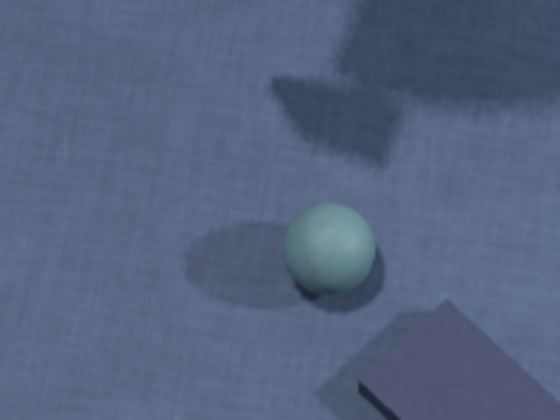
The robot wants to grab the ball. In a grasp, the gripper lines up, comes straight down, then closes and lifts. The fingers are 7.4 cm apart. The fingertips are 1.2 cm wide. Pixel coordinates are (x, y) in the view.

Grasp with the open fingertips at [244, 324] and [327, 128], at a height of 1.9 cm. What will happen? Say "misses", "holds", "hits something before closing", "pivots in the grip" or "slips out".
slips out
